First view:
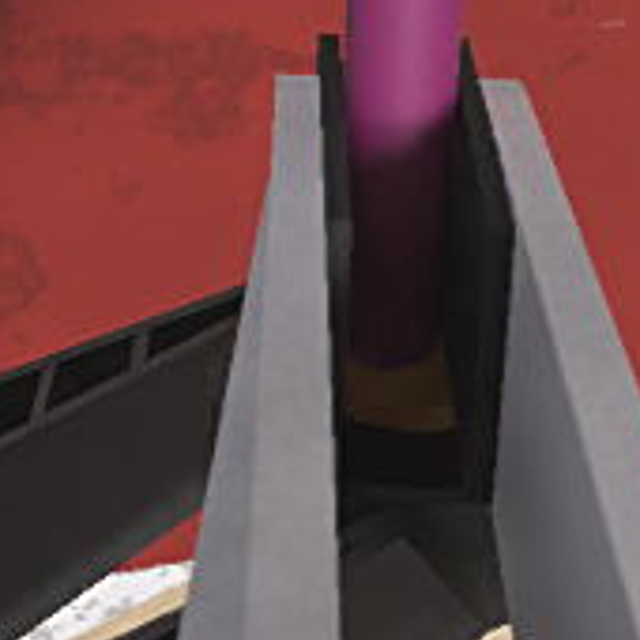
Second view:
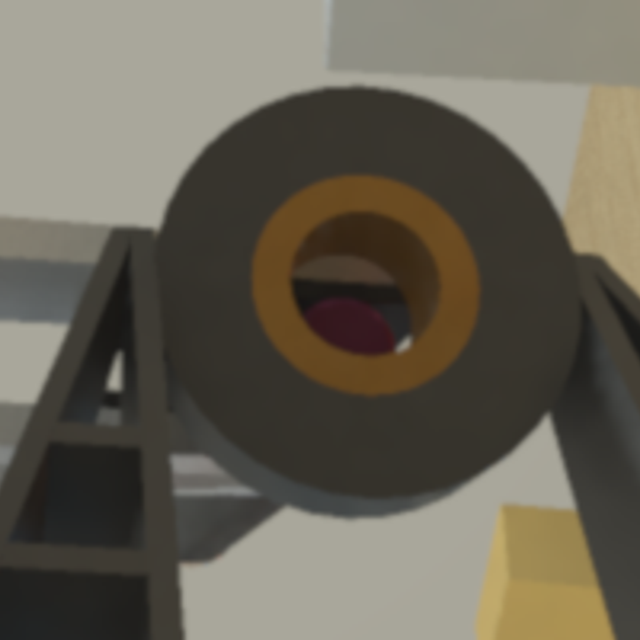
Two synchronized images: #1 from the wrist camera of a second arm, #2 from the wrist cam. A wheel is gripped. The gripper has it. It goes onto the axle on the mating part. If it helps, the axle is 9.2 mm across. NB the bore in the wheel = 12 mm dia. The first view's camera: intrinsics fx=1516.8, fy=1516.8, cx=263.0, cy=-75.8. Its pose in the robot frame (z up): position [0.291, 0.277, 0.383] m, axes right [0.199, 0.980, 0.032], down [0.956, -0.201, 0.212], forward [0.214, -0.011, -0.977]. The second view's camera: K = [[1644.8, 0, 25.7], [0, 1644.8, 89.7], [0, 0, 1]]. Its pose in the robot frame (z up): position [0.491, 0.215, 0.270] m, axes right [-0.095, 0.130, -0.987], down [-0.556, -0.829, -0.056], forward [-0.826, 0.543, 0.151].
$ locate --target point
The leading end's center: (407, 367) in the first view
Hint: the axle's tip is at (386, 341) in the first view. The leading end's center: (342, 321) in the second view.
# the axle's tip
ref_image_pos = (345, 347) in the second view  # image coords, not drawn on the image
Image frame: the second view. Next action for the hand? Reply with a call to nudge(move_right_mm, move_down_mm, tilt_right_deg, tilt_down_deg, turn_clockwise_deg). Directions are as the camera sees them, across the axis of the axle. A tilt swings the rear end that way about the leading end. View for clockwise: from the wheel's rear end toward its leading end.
nudge(0.6, 1.9, 3, 1, 0)
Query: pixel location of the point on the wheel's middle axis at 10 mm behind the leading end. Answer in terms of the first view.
(403, 466)
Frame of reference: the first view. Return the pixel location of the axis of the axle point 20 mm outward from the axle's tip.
(376, 528)
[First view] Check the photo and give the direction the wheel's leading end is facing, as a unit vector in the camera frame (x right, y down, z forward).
[0.01, -0.96, -0.29]
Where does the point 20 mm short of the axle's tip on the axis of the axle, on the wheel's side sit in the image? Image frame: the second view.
(397, 293)
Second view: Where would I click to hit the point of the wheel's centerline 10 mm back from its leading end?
(359, 292)
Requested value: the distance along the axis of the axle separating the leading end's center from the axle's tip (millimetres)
2.0 mm
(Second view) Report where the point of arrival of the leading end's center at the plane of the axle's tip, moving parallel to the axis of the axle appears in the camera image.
(337, 326)
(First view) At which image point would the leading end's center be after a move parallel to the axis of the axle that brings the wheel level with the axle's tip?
(408, 347)
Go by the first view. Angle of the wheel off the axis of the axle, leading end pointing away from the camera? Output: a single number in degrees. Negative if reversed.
3
